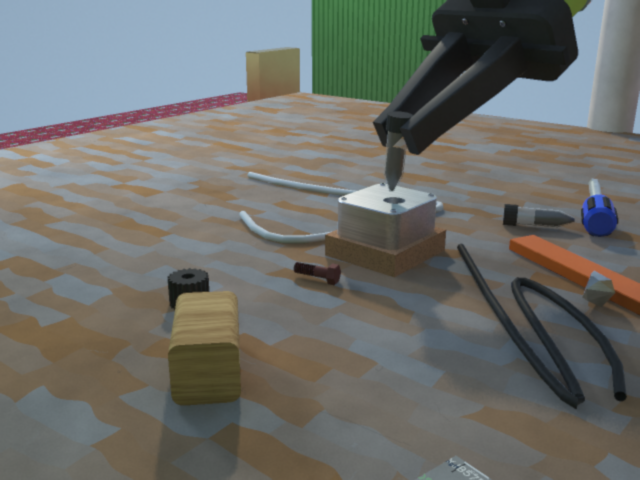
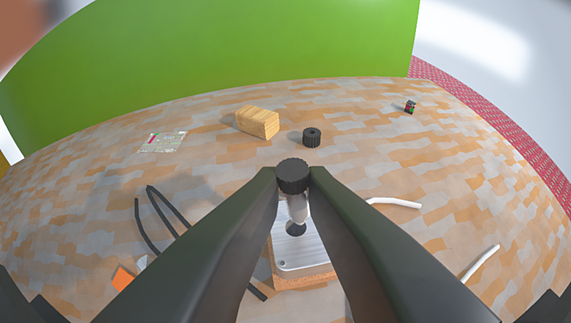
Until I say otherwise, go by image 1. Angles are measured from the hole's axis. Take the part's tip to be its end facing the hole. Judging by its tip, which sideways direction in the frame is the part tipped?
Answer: Left

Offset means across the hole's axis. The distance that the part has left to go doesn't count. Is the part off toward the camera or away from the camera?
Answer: away from the camera

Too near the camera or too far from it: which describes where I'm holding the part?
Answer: Too far from it.

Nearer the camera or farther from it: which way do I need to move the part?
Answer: Nearer the camera.

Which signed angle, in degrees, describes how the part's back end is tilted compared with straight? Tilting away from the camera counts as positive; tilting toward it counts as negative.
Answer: -4°

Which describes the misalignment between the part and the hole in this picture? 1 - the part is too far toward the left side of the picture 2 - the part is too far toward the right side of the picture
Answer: 1

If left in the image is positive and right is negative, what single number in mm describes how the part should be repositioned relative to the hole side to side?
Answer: -2.3 mm
